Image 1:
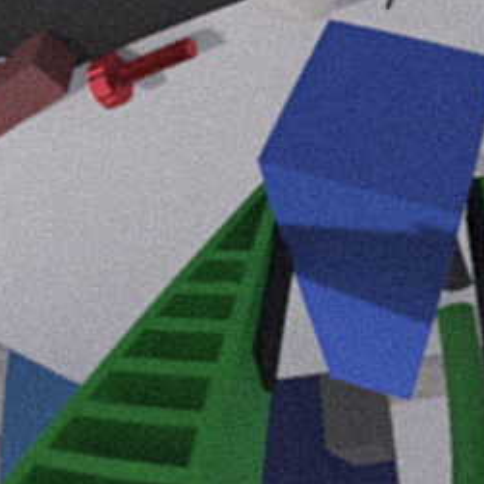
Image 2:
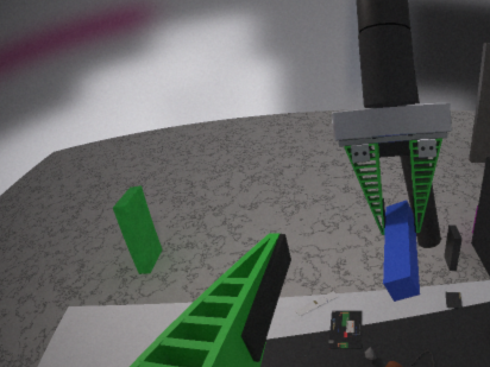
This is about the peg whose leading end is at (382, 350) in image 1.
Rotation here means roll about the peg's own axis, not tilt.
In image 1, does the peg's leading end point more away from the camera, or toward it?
Away
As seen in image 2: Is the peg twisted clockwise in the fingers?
No
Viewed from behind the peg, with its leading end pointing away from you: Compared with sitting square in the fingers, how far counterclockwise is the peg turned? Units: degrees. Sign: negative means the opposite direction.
-17
